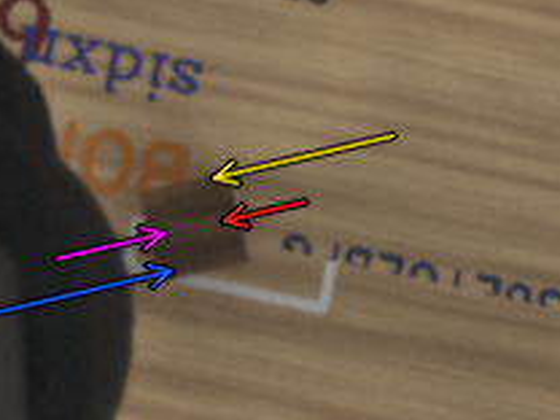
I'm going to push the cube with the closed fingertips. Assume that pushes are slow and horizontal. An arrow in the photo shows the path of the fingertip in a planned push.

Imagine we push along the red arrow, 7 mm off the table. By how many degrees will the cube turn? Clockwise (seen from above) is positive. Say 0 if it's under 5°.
0
